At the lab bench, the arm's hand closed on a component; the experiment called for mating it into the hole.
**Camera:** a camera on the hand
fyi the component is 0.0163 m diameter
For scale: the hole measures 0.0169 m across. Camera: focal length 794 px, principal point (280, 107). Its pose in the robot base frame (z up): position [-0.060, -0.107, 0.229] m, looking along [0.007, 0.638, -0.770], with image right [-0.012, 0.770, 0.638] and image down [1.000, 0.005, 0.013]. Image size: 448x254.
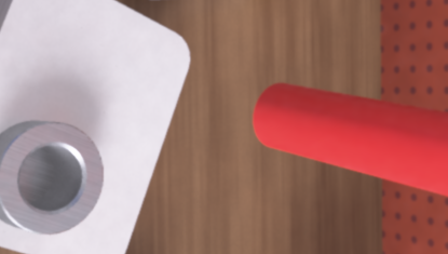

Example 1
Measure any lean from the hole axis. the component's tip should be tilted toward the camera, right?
no

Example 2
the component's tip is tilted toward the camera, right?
yes

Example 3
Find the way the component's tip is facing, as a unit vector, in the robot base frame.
[-0.13, -0.04, -0.99]

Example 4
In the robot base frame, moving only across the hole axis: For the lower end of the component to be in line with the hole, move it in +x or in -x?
+x

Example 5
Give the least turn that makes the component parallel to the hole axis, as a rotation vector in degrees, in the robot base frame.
[2, -7, 0]

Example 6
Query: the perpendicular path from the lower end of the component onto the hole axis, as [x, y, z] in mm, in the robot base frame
[16.9, -40.3, 0.0]

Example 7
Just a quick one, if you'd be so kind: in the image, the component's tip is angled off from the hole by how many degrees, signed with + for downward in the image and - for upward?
-7.0°

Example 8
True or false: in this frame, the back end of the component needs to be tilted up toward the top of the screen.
True

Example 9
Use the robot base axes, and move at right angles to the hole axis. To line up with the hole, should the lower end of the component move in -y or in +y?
-y

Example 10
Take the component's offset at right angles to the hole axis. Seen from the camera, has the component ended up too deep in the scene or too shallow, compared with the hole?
Too deep

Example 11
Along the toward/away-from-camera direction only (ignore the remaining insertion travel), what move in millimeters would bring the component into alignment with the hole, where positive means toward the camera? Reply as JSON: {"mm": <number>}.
{"mm": 38}

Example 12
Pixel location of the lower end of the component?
(278, 115)

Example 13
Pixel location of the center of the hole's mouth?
(53, 178)

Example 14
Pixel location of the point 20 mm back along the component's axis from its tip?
(335, 128)

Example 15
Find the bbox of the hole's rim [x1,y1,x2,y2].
[20, 145, 83, 211]

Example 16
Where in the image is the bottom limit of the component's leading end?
(272, 147)

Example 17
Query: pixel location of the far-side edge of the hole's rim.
(83, 180)

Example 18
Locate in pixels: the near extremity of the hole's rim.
(20, 176)

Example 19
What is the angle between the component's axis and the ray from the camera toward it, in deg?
42.3

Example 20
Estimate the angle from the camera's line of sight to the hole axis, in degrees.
24.3

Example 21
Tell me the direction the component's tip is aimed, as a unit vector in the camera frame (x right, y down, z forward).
[-0.66, -0.14, 0.74]

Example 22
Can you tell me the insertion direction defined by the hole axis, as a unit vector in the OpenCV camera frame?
[-0.64, -0.01, 0.77]

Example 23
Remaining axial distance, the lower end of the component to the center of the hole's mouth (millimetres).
41 mm

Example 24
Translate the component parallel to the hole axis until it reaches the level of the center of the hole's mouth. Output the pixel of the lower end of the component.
(187, 112)

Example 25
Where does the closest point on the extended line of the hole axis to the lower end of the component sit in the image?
(132, 194)
